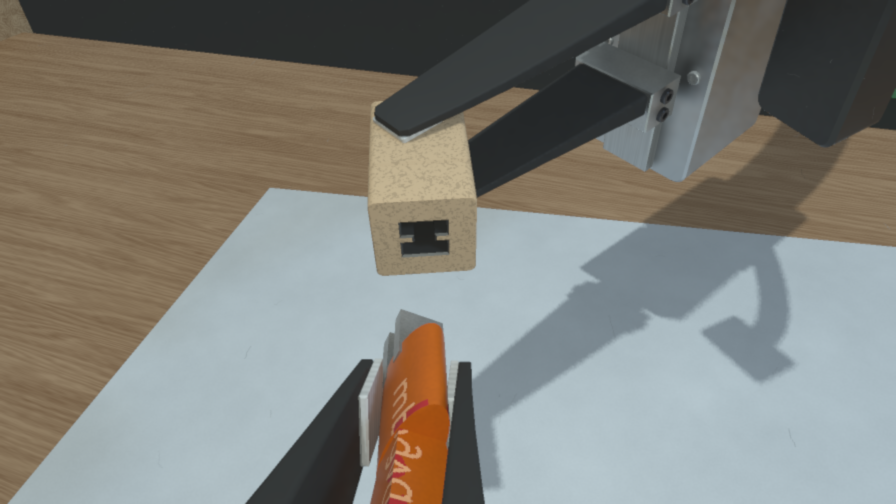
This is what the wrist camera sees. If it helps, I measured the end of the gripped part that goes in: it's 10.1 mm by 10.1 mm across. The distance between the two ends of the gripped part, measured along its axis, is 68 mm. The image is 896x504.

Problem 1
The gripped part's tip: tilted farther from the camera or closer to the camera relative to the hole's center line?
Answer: Farther
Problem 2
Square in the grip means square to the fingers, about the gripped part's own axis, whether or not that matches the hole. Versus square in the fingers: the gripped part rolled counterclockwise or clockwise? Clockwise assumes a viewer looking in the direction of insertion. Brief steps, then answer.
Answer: Across its tip, its midline runs from (393, 325) to (432, 339)
Square in the fingers, that would run from (391, 333) to (434, 331)
So it's rolled about 24° clockwise
Answer: Clockwise
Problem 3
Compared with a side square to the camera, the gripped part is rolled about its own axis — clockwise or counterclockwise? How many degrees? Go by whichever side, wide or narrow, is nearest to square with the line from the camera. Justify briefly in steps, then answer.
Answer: Across its tip, its midline runs from (393, 325) to (432, 339)
Square to the camera, that would run from (391, 332) to (434, 332)
So it's rolled about 22° clockwise
Answer: Clockwise, 22°
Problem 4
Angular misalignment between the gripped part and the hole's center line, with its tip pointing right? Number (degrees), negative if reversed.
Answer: 1
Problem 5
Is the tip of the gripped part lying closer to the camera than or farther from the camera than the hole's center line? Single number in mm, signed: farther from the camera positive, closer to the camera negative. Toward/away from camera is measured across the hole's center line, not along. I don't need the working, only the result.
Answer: 1.8
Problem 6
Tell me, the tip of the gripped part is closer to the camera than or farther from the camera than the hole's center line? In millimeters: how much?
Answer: Farther, 1.8 mm
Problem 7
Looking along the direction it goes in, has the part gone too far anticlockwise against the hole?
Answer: No
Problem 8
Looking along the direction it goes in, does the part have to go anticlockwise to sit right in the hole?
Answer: Yes
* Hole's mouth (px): (424, 239)
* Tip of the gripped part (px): (413, 332)
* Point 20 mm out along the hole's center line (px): (428, 299)
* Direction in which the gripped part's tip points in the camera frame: [-0.04, -0.47, 0.88]
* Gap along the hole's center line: 28.0 mm
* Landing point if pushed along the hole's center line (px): (409, 244)
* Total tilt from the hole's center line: 18°
